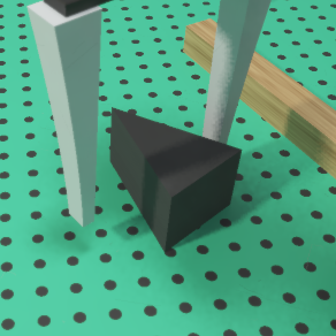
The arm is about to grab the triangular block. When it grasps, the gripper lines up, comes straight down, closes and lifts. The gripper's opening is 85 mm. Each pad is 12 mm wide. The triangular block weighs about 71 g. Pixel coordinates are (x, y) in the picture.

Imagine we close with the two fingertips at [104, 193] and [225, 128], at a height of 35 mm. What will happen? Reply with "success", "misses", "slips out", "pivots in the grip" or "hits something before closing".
success
